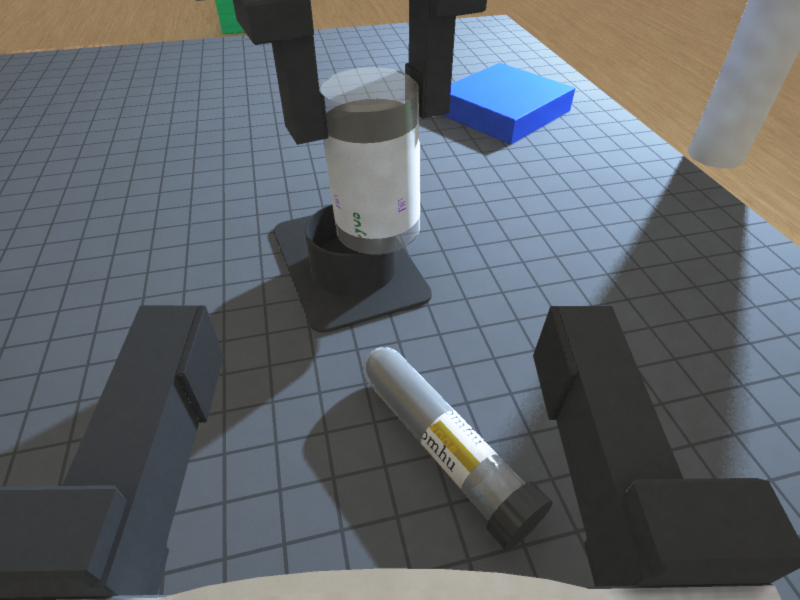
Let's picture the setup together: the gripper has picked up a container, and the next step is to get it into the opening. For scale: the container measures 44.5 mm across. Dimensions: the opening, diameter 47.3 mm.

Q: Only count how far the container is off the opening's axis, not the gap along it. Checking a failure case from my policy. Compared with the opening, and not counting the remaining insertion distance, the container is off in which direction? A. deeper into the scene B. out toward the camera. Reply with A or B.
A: B
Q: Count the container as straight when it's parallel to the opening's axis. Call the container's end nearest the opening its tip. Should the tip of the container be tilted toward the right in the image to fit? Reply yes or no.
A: no
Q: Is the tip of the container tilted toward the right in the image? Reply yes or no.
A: yes
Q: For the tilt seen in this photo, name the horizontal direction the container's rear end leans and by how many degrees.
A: Left, 2°
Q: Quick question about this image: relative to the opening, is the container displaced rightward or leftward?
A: It's displaced rightward.
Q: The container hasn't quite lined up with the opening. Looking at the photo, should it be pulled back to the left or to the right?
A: It should be pulled back to the left.
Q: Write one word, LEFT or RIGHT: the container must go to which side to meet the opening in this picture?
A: LEFT
